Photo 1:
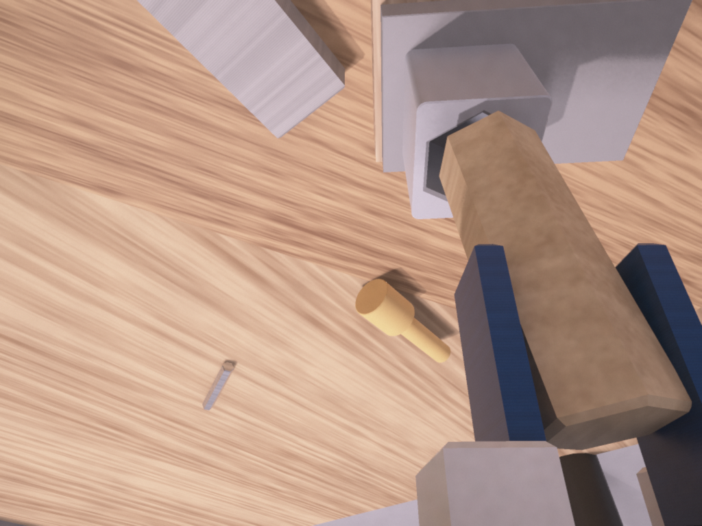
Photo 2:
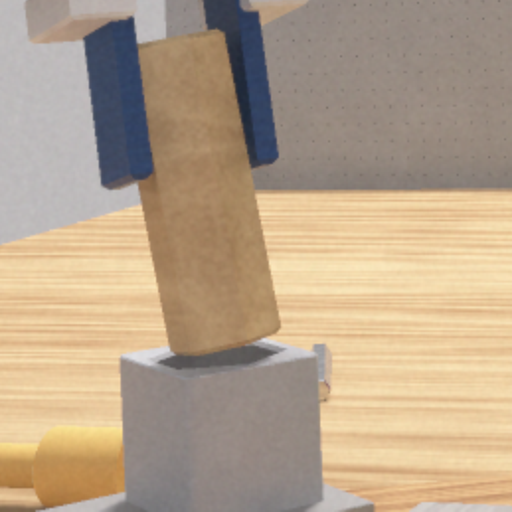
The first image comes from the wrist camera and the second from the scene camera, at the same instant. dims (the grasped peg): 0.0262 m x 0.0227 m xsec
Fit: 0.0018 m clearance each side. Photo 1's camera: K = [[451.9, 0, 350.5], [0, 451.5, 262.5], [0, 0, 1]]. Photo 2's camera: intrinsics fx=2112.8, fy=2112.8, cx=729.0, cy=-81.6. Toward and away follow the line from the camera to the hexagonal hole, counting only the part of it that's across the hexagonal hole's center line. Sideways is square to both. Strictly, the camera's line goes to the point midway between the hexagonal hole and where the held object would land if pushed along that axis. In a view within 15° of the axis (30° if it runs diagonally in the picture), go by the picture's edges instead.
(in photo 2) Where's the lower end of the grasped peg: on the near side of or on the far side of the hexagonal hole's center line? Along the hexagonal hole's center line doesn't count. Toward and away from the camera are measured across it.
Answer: near side
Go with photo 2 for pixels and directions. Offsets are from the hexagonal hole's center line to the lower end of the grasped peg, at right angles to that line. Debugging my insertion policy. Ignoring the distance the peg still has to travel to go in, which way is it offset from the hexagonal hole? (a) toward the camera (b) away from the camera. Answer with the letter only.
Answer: a
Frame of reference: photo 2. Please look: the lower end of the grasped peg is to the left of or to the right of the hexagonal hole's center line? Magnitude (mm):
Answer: 2 mm right
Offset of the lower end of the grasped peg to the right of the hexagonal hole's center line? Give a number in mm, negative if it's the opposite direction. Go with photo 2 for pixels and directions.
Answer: 2
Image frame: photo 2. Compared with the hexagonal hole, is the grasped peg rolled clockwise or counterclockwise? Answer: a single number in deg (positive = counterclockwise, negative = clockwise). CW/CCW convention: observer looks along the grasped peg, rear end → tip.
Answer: -3
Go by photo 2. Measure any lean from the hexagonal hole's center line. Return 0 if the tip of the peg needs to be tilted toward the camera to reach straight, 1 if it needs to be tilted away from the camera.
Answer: 1
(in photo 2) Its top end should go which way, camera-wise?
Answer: Toward the camera.
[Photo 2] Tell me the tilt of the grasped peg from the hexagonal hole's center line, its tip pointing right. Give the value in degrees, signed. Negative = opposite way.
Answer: 8
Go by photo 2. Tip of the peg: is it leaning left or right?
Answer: Right.
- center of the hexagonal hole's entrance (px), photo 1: (475, 164)
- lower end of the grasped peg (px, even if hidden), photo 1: (484, 151)
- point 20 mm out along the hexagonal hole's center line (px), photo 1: (490, 209)
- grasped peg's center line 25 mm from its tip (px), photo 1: (515, 220)
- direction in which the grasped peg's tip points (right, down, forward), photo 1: [-0.11, -0.79, 0.60]
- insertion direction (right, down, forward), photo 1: [0.00, -0.71, 0.70]
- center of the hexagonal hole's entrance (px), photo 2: (217, 354)
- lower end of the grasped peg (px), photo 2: (226, 343)
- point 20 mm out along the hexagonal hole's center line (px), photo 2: (214, 270)
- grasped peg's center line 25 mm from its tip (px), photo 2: (206, 239)
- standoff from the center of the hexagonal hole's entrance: 3 mm
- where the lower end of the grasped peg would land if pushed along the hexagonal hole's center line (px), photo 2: (227, 358)
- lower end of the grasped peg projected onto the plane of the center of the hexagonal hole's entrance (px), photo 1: (481, 144)
